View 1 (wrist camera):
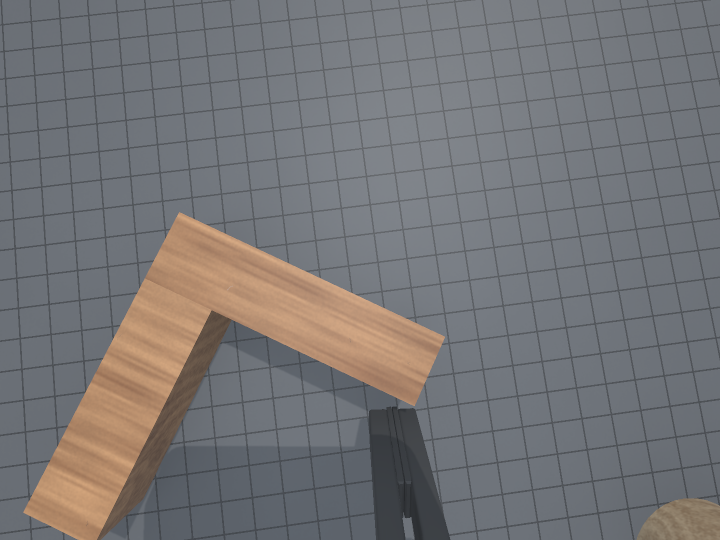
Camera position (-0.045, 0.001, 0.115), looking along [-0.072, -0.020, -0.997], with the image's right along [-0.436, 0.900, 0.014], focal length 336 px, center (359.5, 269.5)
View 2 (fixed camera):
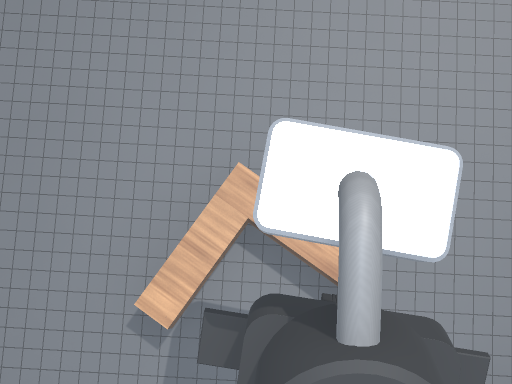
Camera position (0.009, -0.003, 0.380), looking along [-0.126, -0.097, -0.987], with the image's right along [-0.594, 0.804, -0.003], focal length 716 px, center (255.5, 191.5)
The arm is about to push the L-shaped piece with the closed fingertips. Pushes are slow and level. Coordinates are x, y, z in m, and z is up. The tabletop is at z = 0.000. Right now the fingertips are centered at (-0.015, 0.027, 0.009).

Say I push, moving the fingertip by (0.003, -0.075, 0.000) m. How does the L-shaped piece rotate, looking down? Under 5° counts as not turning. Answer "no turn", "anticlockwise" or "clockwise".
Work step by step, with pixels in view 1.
The push goes from (391, 421) to (170, 321).
In view 1, it goes mostly left.
The center of mass is at (231, 346).
The push's line passes through the center of mass.
Pushing left, through the center of mass, slides it with almost no turn.
Answer: no turn
